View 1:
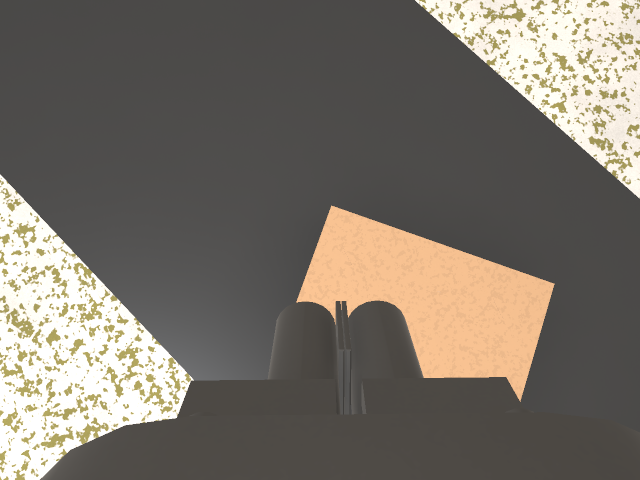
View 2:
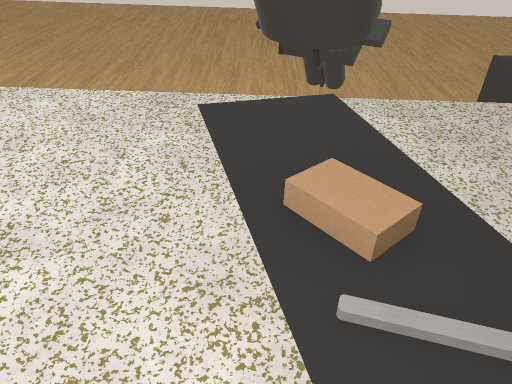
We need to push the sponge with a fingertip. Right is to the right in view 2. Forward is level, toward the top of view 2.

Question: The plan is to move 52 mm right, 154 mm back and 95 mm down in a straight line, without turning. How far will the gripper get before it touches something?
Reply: All the way
